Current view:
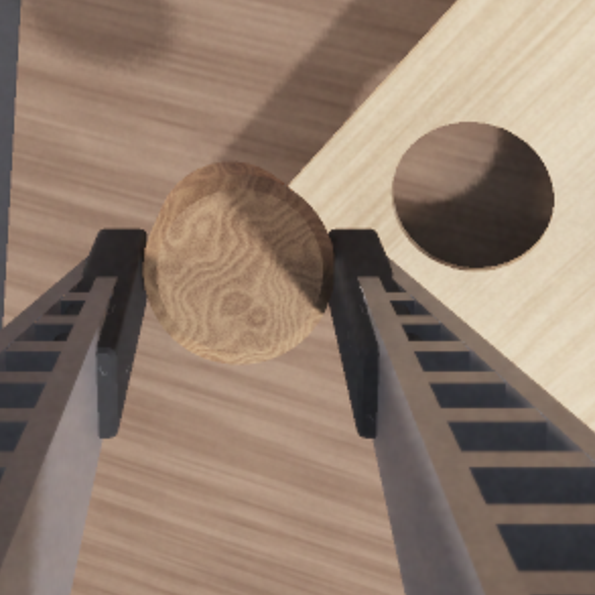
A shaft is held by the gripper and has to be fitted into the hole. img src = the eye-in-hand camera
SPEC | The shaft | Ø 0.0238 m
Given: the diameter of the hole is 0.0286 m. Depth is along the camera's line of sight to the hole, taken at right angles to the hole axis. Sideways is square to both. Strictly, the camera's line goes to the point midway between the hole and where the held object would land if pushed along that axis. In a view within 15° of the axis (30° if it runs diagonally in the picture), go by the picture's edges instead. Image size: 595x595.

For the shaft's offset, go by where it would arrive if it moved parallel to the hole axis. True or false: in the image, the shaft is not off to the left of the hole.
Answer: False

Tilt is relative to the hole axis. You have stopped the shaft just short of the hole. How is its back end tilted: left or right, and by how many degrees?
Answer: Right, 9°

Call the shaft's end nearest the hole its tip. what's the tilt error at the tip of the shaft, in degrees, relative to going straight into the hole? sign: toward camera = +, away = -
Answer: -26°

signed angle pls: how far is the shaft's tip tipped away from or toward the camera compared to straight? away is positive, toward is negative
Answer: +26°
